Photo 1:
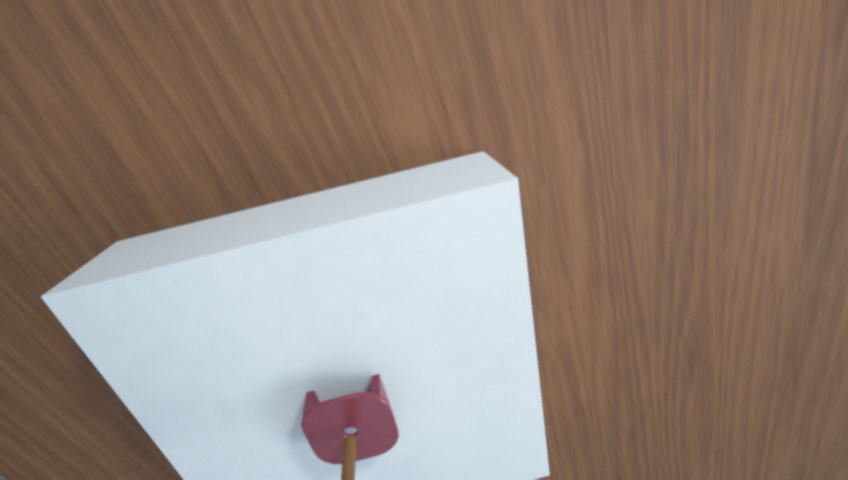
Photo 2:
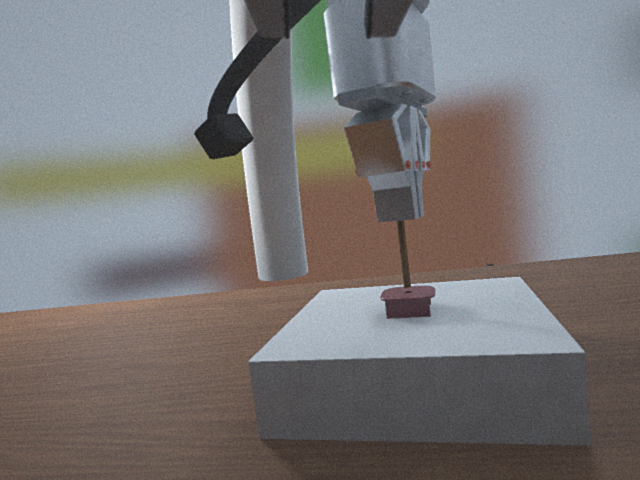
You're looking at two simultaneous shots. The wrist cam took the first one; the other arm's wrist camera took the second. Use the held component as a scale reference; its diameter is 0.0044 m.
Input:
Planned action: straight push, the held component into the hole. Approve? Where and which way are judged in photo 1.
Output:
Yes. It's lined up and straight, so slide it straight in.
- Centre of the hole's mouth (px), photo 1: x=350, y=432
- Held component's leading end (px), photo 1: x=349, y=440
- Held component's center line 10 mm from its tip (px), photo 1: x=348, y=467
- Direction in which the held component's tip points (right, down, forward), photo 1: [-0.13, -0.42, 0.90]
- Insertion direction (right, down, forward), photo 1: [-0.13, -0.42, 0.90]
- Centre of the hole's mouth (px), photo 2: x=408, y=292
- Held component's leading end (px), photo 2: x=407, y=287
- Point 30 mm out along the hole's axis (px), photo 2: x=402, y=241
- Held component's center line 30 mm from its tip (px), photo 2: x=402, y=236
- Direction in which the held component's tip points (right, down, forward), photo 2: [0.13, 0.99, 0.10]
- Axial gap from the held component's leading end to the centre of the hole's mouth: 3.1 mm
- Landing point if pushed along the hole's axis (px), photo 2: x=408, y=292
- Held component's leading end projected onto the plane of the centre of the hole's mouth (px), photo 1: x=350, y=432
